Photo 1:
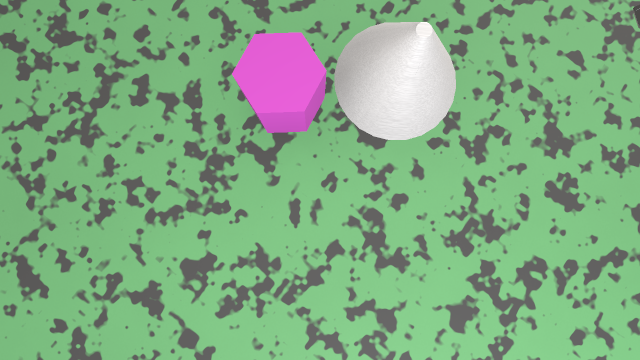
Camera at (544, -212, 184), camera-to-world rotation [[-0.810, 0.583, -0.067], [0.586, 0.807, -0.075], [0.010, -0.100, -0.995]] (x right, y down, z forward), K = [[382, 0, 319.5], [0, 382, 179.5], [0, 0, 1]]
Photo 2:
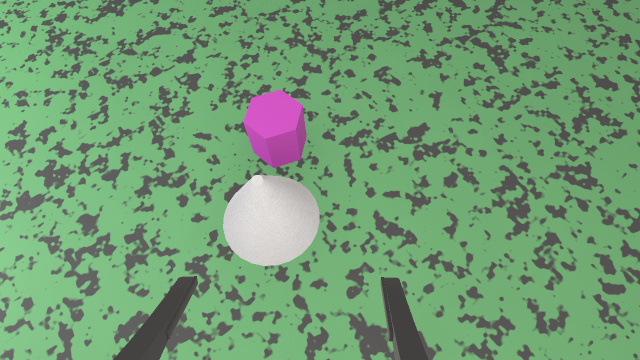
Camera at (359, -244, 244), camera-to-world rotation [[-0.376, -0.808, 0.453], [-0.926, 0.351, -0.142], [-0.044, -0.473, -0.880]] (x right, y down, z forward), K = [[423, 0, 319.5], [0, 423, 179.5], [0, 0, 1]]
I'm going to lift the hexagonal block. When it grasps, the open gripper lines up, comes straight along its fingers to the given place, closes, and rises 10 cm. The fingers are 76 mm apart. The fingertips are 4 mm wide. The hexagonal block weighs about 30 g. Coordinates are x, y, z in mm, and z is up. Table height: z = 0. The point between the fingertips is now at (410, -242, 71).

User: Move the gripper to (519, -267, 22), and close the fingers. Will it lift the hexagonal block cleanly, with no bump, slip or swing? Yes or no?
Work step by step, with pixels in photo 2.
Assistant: Open fingertips: (217, 130) and (335, 129)
Their height above the table: 22 mm
Way in: clear.
The fingers overlap it by 21 mm from their tips.
Width at the pads: 33 mm
Once gripped, the pads press on it about 5° from head-on.
Weight: about 30 g
Center of mass: (276, 129)
The pads can hold that.
Answer: Yes

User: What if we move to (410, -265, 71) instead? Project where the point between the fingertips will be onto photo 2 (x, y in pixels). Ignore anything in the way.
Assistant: (338, 259)

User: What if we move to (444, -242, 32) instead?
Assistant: (274, 241)

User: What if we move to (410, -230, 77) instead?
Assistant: (258, 287)

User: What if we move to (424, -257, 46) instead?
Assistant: (312, 255)
